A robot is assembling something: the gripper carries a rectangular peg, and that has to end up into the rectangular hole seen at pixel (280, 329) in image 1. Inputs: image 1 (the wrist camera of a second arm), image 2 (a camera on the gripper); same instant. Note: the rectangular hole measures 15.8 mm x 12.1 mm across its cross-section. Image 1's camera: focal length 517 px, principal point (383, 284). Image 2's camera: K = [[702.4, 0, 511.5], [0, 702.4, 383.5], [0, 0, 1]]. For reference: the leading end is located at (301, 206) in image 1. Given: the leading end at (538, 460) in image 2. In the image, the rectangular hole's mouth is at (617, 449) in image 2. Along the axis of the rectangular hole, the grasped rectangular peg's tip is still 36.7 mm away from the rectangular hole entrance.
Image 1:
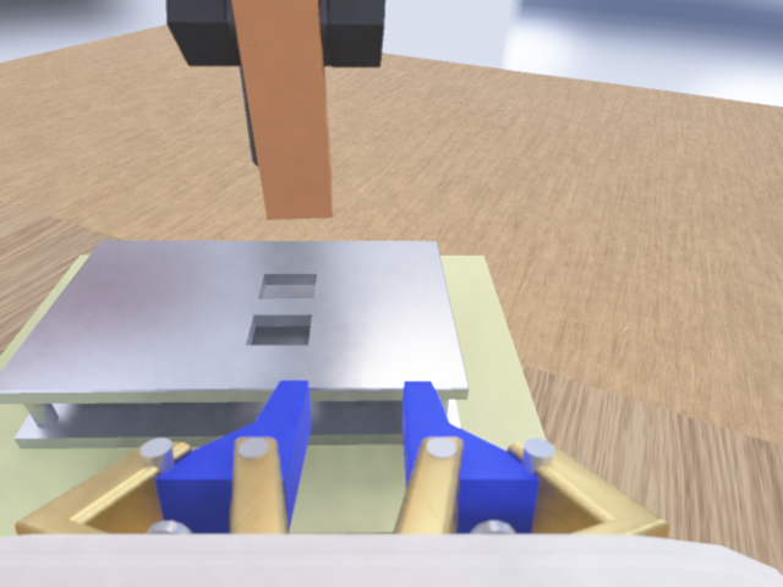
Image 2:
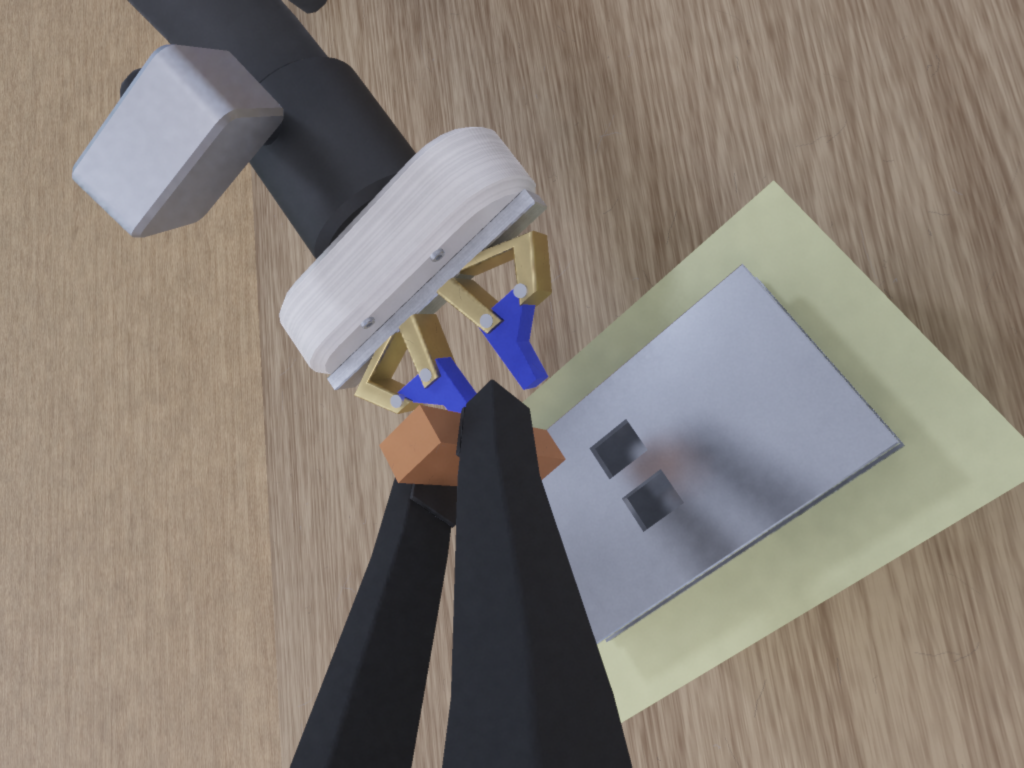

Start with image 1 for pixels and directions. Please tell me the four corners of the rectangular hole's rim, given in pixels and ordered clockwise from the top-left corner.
(253, 314), (312, 314), (308, 345), (245, 345)

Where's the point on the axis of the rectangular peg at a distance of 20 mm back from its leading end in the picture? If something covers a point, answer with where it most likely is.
(291, 117)

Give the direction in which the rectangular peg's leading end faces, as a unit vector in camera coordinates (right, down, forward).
[0.00, 0.78, 0.63]

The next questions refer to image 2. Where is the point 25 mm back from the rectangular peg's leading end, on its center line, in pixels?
(486, 453)

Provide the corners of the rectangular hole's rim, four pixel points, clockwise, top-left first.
(589, 448), (626, 418), (647, 450), (609, 479)

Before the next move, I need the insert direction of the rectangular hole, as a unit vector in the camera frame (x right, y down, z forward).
[0.54, 0.11, 0.83]

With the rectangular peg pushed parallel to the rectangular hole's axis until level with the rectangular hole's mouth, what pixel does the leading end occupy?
(597, 462)

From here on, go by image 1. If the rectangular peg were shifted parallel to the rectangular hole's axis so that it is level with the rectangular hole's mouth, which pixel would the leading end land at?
(311, 331)

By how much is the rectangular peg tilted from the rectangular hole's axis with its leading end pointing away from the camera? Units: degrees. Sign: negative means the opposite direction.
+2

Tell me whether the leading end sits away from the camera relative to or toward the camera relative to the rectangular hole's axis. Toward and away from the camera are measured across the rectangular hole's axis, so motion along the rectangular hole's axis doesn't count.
toward

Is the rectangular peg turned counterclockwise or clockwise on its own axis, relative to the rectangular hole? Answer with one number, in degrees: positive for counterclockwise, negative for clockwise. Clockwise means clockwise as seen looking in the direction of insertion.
+2

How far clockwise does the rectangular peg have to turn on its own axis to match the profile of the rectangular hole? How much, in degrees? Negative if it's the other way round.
+2

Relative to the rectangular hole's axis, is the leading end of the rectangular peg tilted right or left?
right

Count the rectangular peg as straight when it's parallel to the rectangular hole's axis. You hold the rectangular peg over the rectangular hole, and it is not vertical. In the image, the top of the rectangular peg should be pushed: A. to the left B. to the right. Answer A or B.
B
